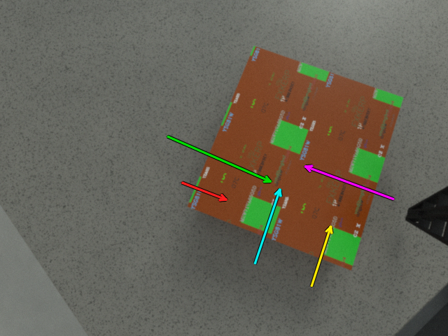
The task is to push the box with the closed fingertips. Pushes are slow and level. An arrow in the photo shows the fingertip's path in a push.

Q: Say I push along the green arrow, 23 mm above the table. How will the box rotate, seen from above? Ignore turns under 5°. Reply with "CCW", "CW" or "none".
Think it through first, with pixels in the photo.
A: The push goes from (167, 136) to (270, 181).
In the photo, it goes mostly right.
The center of mass is at (294, 156).
The push's line passes below the center of mass.
Pushing right, below the center of mass, turns it counterclockwise.
Answer: CCW
